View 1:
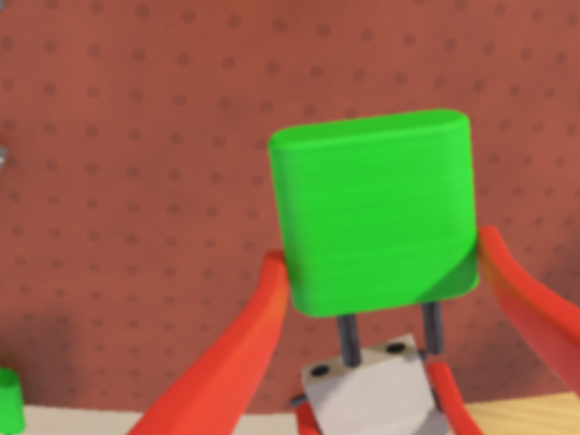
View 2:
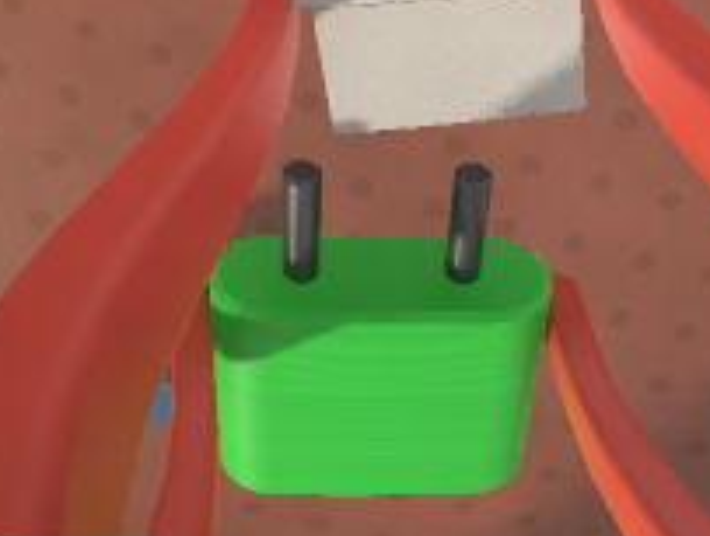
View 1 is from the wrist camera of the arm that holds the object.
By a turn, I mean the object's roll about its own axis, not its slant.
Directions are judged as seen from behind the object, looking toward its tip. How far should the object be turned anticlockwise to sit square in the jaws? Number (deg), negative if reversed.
-5
